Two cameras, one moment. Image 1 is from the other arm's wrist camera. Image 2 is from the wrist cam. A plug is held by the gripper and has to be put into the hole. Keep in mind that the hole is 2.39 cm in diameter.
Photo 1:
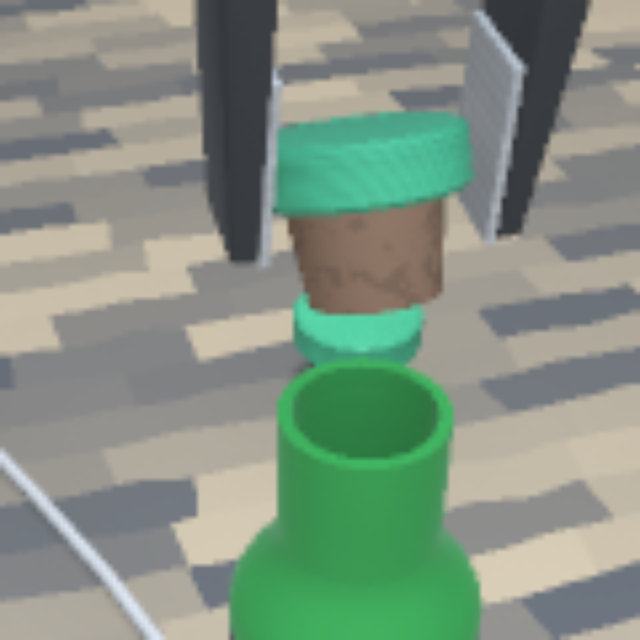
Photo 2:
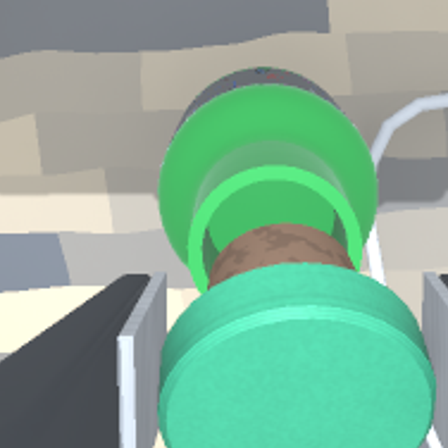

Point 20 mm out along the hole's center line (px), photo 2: [279, 288]
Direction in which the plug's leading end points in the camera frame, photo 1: [0.11, 0.97, 0.23]
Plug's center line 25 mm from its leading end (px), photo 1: [356, 132]
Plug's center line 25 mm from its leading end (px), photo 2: [299, 416]
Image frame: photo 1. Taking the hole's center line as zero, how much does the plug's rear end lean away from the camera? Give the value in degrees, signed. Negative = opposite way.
20
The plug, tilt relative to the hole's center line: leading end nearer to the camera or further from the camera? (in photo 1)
Nearer
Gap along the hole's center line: 23.7 mm
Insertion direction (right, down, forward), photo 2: [-0.02, -0.21, 0.98]
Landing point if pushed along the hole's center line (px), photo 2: [276, 239]
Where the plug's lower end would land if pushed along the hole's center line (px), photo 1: [368, 419]
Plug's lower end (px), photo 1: [375, 296]
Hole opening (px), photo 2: [275, 251]
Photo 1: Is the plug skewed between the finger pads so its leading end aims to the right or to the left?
Right
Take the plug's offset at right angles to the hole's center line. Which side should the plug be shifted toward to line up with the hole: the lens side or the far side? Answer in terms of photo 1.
the far side
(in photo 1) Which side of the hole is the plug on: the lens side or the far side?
the lens side
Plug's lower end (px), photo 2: [281, 282]
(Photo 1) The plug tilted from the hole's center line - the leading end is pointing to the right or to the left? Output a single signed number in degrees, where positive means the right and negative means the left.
9
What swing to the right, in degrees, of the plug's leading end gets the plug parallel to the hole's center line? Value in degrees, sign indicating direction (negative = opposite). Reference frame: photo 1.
-9
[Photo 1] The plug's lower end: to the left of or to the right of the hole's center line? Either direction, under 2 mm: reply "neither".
neither
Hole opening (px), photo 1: [365, 411]
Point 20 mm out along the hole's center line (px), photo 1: [371, 309]
